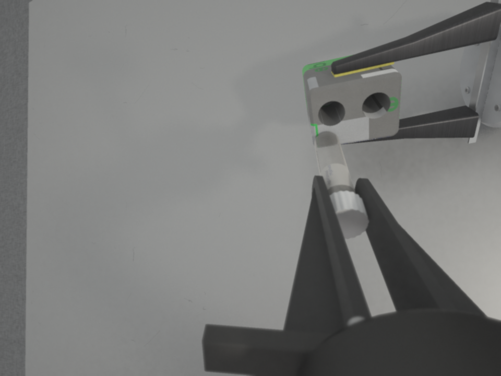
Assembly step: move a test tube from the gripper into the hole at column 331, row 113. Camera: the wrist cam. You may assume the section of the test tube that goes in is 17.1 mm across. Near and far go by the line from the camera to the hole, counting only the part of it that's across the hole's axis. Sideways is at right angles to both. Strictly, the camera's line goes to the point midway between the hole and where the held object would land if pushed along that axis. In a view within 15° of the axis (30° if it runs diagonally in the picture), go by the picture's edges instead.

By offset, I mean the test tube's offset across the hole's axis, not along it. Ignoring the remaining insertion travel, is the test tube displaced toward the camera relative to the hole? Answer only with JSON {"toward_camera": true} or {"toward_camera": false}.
{"toward_camera": false}

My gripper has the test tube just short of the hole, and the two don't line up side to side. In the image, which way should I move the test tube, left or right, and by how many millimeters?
Right, 8.5 mm
